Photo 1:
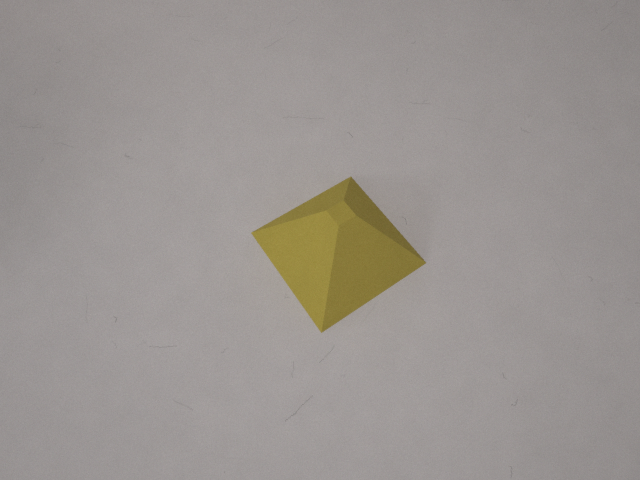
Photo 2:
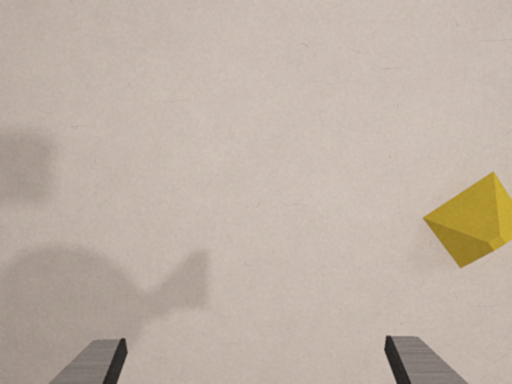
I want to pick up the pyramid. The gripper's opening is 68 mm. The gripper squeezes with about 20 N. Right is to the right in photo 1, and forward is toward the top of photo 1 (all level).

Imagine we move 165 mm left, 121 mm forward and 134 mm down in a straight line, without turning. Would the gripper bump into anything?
No
